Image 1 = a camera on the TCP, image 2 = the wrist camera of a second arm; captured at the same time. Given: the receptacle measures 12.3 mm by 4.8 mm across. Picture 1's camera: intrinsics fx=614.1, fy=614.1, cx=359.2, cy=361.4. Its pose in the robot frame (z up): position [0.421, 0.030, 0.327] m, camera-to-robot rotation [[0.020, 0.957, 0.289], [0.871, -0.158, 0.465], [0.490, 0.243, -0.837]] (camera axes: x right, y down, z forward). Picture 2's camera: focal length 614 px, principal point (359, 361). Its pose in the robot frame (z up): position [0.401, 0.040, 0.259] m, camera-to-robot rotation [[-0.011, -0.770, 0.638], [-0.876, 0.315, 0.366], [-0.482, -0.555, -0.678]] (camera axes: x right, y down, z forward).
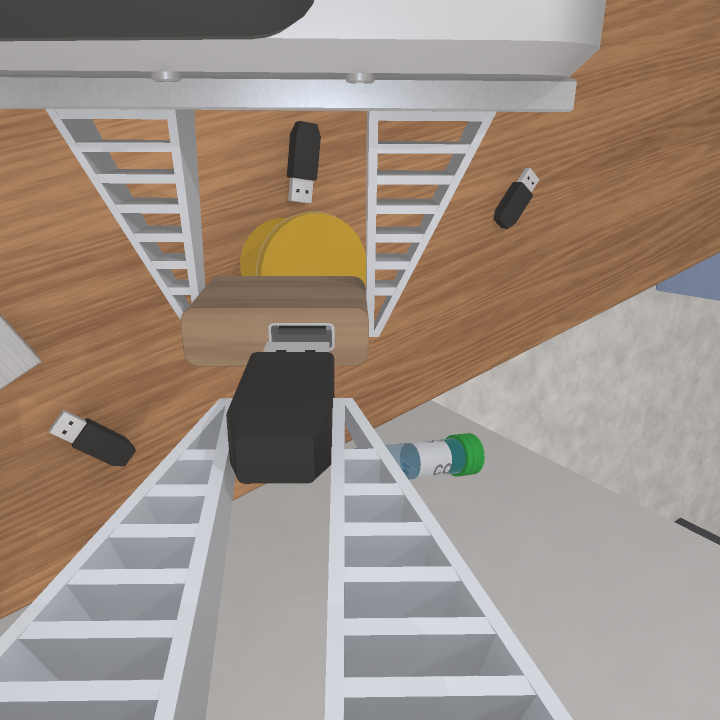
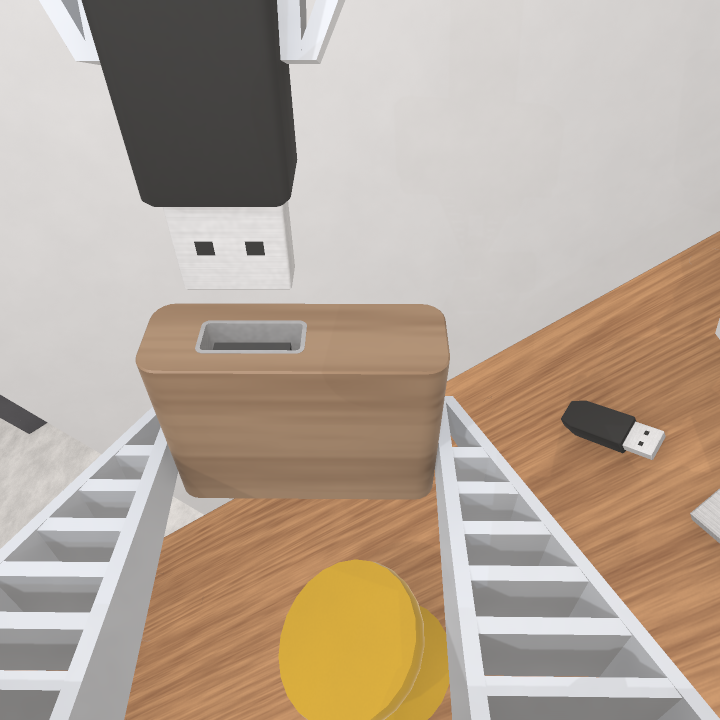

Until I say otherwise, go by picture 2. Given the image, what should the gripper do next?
It's lined up and straight, so push it straight in.
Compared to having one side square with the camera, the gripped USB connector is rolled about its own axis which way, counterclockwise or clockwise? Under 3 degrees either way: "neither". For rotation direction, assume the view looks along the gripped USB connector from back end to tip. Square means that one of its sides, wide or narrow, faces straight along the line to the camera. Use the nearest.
Clockwise
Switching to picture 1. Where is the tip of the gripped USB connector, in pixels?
(298, 352)
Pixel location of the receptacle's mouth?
(301, 336)
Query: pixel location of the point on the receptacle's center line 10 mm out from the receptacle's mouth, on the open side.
(297, 354)
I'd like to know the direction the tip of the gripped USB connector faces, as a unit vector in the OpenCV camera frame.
[-0.02, -0.36, 0.93]
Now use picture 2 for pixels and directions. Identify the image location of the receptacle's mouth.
(252, 336)
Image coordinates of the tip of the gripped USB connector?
(241, 278)
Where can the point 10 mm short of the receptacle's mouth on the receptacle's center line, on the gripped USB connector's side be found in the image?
(240, 272)
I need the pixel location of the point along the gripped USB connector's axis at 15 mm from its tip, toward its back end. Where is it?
(218, 154)
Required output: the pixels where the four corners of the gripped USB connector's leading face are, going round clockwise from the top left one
(192, 266), (295, 266), (291, 290), (184, 290)
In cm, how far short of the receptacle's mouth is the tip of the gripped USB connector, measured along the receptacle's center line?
0.92 cm
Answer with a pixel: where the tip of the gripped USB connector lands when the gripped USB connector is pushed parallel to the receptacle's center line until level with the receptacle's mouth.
(252, 336)
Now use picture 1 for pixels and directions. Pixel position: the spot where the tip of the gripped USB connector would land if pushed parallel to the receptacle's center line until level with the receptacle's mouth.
(301, 336)
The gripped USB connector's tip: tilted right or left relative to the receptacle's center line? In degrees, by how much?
0 degrees
